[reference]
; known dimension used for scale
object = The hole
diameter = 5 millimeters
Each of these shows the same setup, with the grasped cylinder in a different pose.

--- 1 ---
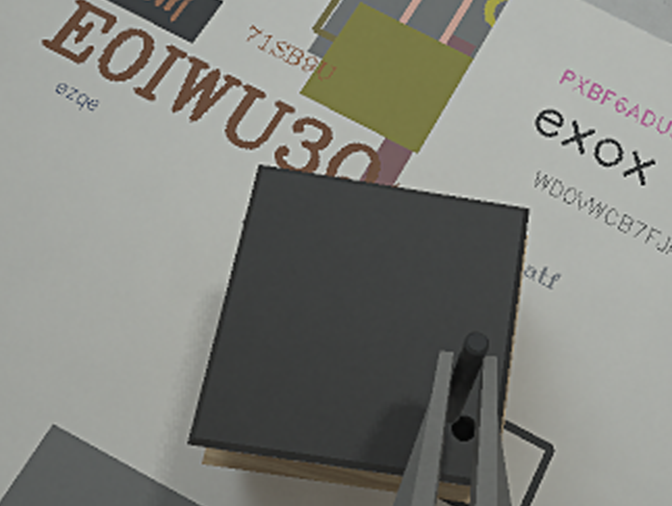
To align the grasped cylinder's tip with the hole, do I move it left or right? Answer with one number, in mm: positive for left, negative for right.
-3.3
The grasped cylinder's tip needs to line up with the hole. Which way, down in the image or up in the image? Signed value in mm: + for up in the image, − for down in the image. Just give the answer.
-2.2
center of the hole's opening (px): (464, 428)
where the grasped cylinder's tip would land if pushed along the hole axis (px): (447, 416)

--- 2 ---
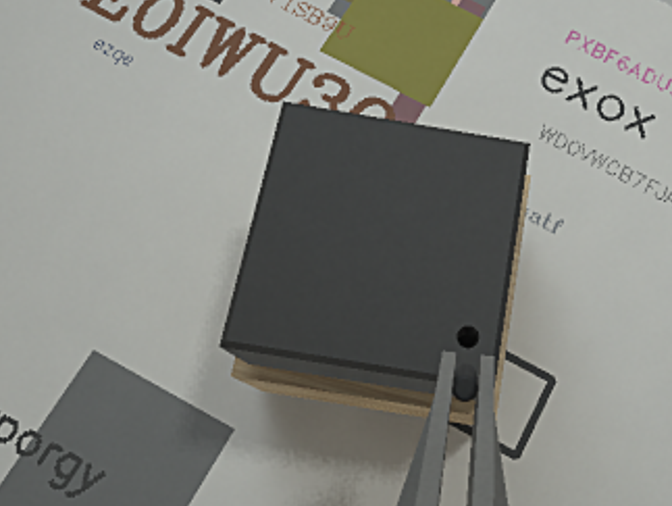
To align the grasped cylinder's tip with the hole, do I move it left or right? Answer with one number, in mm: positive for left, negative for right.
-1.3
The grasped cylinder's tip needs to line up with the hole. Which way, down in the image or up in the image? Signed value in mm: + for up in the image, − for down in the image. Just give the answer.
10.0
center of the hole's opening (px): (468, 336)
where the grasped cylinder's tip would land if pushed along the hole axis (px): (461, 383)

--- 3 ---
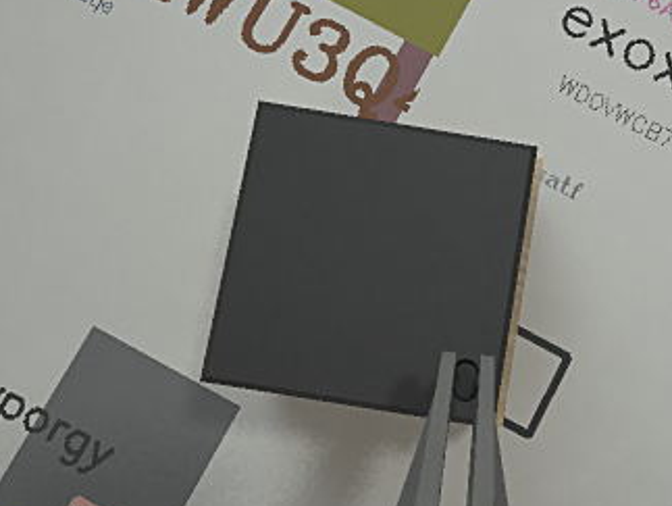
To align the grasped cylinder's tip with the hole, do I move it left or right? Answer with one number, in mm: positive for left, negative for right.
0.0
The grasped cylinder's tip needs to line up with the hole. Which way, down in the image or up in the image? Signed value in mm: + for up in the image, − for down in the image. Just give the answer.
0.0
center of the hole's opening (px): (465, 371)
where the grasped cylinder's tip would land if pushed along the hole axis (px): (465, 371)

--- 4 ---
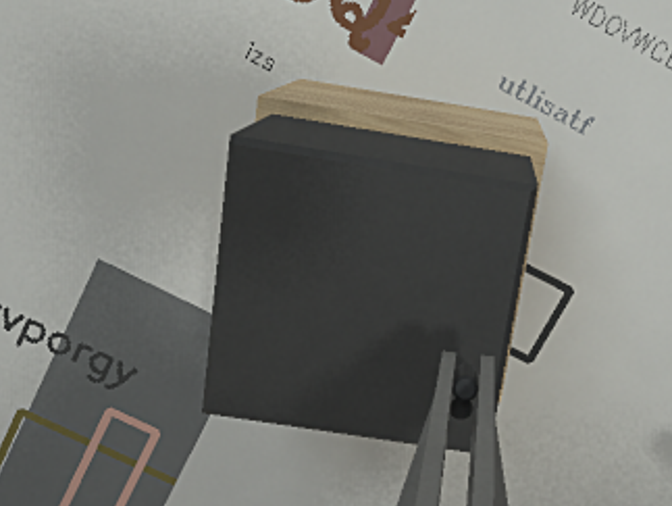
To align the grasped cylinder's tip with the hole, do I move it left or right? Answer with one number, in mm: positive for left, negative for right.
0.5
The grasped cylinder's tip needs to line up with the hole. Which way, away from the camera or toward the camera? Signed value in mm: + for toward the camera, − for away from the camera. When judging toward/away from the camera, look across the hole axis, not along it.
-11.0
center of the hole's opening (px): (460, 408)
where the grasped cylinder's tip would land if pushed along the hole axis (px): (466, 358)

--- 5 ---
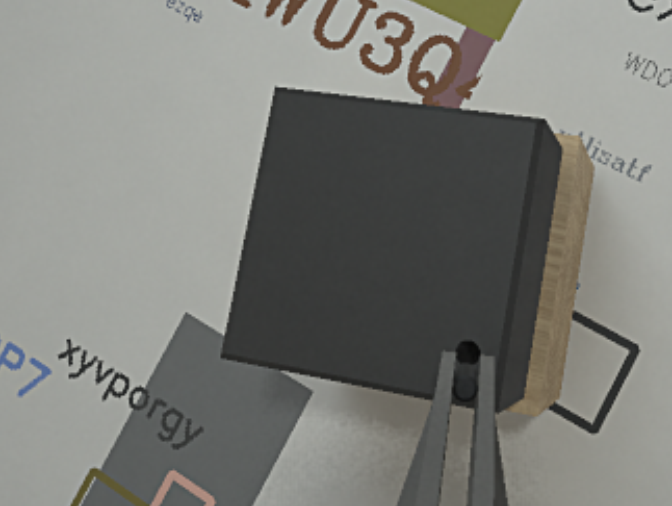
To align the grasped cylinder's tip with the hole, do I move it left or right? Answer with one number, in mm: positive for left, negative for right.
-0.3
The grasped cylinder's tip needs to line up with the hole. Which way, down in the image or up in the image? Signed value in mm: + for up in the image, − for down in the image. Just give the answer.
4.0
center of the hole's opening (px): (467, 353)
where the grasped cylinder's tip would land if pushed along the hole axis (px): (466, 373)

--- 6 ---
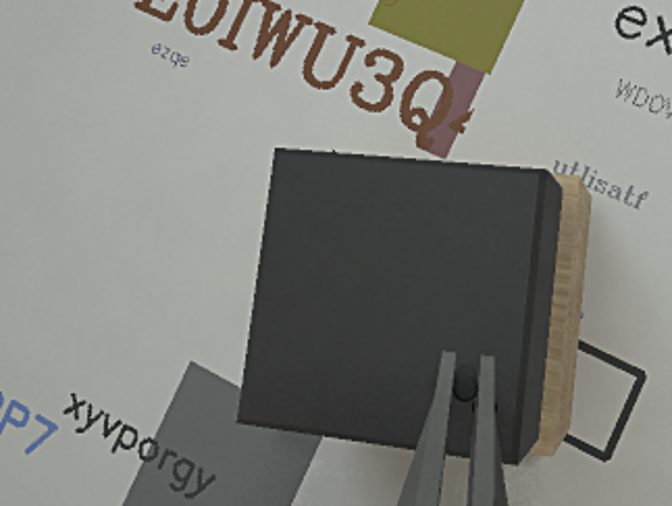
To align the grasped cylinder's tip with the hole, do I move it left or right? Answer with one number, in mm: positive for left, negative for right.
-2.9
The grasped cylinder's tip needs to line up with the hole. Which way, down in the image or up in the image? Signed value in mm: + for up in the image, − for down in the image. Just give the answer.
-6.8
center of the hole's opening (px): (484, 407)
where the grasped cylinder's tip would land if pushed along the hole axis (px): (470, 372)

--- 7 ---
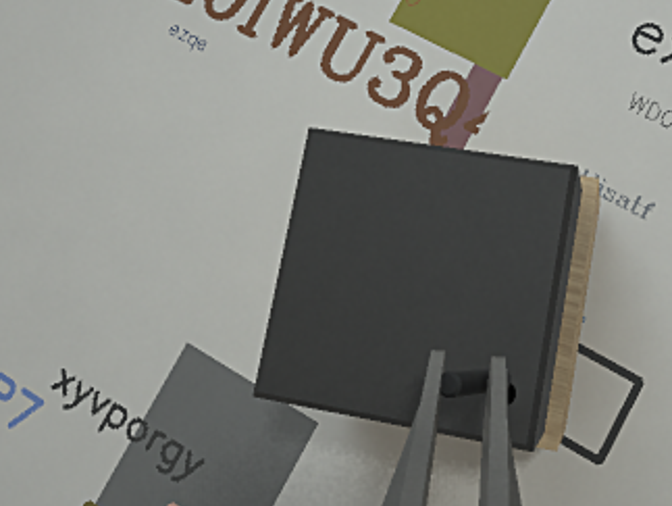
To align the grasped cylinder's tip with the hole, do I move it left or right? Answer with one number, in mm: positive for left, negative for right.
0.4
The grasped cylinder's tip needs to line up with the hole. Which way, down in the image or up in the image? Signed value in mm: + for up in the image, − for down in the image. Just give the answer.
-3.0
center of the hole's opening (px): (503, 393)
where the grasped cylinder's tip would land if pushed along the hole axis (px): (506, 377)

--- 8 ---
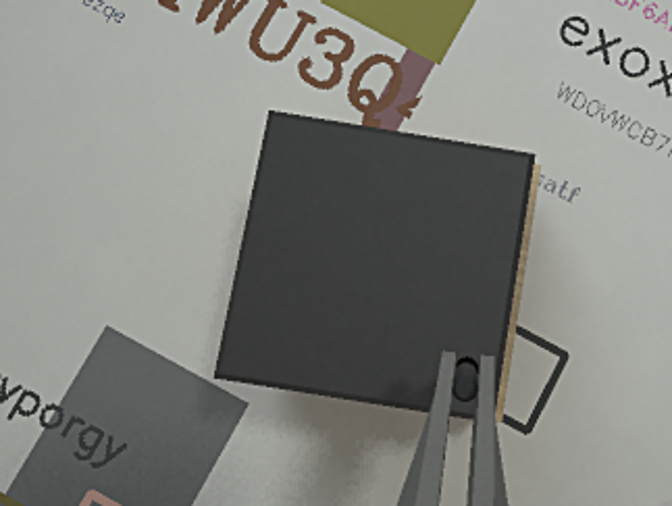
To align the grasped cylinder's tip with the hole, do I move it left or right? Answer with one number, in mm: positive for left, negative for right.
-0.2
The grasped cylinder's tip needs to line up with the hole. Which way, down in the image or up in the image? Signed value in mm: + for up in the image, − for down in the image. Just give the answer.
-0.1
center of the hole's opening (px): (466, 368)
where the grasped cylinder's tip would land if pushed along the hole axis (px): (465, 368)
